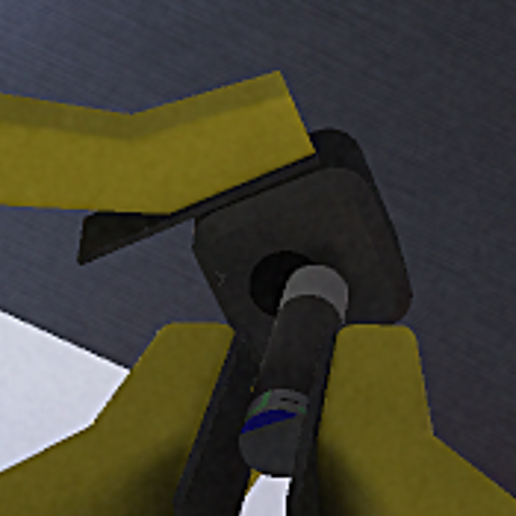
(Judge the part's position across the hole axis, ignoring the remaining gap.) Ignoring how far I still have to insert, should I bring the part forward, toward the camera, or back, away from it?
I should bring it forward.
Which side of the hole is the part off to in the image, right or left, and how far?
Right, 3 mm
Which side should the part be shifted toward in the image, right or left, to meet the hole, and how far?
Left, 3 mm
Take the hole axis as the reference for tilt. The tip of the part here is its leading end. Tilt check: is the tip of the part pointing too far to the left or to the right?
right
